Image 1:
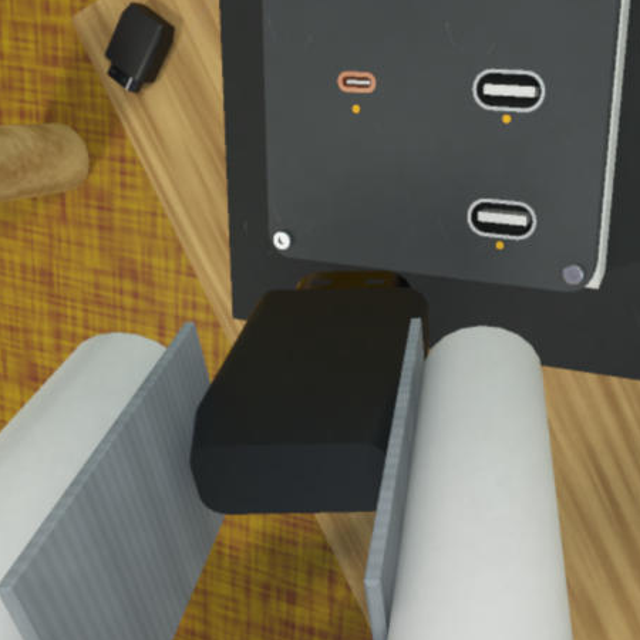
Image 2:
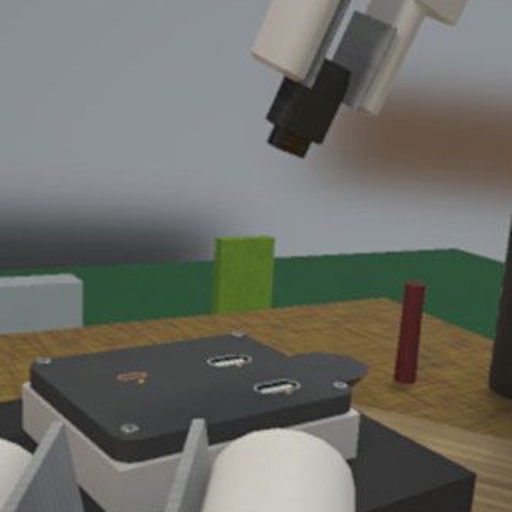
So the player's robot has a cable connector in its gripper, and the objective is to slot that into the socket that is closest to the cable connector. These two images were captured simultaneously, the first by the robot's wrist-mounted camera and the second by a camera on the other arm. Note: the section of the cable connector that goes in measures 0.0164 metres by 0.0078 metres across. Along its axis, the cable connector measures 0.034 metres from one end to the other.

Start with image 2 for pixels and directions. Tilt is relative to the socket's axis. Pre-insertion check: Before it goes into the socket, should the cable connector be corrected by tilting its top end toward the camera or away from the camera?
Its top end should be tilted 2° away from the camera.
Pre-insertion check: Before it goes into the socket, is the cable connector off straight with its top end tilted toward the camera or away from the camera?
Its top end is tilted 2° toward the camera.
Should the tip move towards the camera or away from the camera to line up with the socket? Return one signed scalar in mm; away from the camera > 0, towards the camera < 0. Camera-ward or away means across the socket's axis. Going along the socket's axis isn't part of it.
-4
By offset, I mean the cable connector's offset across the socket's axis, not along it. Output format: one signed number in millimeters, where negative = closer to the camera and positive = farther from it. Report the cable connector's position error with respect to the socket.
4
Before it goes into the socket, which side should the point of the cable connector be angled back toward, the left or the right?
It should be angled back toward the right.
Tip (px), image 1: (355, 293)
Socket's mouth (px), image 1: (501, 219)
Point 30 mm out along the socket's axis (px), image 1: (468, 242)
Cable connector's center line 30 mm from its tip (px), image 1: (303, 448)
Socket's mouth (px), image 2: (277, 386)
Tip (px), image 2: (285, 150)
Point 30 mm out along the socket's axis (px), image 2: (282, 309)
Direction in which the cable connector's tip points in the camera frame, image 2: [-0.44, 0.86, 0.25]
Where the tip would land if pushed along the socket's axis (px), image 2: (270, 382)
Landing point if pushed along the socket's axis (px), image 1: (503, 201)
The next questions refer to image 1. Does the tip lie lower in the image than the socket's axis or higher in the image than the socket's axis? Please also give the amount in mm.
Higher, 5 mm
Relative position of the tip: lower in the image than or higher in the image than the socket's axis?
Higher
